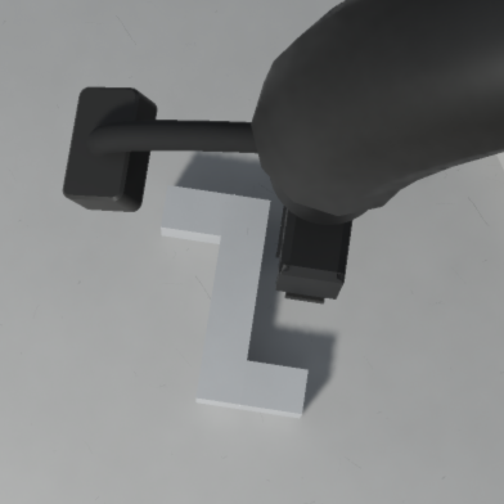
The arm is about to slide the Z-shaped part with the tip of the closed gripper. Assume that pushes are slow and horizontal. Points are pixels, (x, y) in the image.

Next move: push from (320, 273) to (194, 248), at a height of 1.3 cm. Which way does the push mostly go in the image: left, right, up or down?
left

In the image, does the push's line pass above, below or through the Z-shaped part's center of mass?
Above it

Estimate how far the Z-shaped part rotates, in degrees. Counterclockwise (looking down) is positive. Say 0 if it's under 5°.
33
